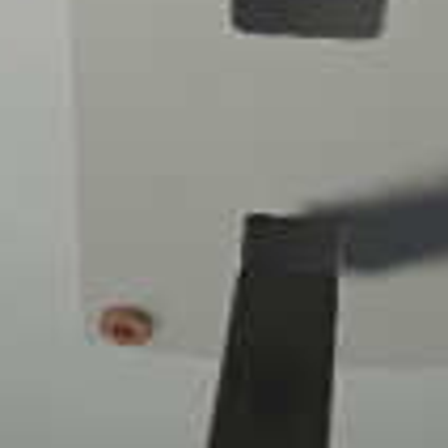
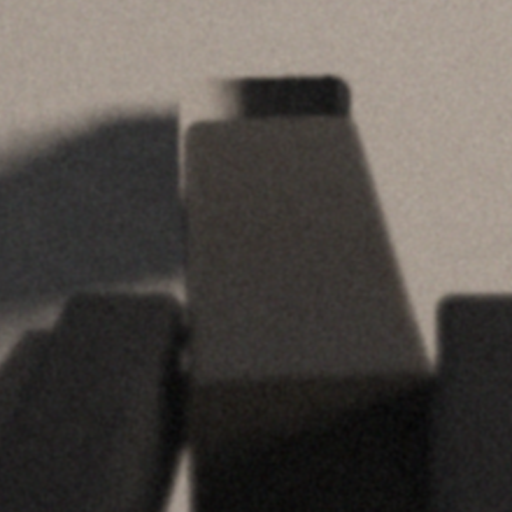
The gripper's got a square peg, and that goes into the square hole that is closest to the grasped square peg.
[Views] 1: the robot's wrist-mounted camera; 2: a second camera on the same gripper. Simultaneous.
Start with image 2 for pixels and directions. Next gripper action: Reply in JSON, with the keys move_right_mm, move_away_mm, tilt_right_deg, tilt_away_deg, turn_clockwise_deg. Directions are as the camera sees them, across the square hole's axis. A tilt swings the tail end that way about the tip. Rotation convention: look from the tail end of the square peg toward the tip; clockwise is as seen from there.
{"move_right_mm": 0.0, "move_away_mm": 0.0, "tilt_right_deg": 0, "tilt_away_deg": 0, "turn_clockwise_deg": 0}
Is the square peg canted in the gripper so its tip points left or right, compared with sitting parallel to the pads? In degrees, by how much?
left, 7 degrees
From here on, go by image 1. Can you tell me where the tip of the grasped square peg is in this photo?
(285, 305)
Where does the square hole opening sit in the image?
(291, 250)
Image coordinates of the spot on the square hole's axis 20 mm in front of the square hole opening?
(277, 374)
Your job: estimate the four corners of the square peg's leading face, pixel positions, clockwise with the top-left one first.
(236, 268), (339, 274), (332, 338), (233, 332)
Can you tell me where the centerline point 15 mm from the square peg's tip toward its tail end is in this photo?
(273, 404)
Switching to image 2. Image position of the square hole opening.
(266, 160)
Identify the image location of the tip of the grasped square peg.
(272, 201)
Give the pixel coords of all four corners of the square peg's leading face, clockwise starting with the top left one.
(183, 120), (358, 115), (360, 281), (187, 288)
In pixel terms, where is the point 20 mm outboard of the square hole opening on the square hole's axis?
(280, 257)
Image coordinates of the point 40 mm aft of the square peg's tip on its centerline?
(311, 472)
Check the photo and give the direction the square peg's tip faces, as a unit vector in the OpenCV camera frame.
[-0.12, -0.19, 0.97]
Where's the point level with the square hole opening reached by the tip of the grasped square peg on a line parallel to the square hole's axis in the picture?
(266, 160)
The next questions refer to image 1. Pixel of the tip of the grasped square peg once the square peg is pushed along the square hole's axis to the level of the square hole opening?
(291, 250)
